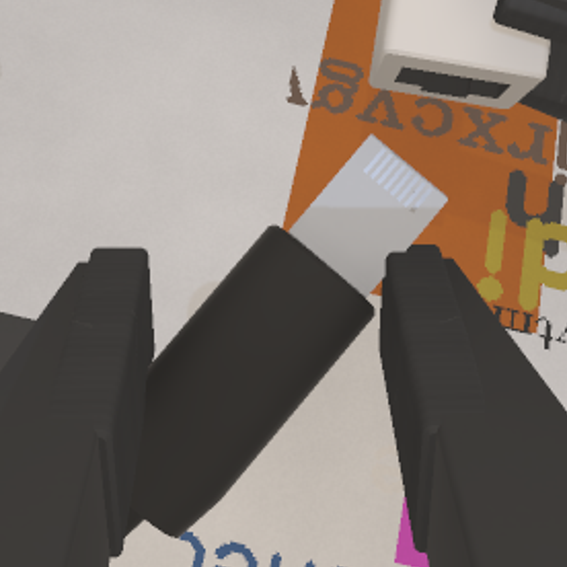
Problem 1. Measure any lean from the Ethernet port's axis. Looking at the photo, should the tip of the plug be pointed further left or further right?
It should be pointed further left.
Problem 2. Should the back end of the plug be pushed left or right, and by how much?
Right, 31°
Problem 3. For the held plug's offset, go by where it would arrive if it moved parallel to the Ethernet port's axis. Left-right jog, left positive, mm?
-3.5 mm
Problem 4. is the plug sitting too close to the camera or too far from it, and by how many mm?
too far from the camera, 4.6 mm
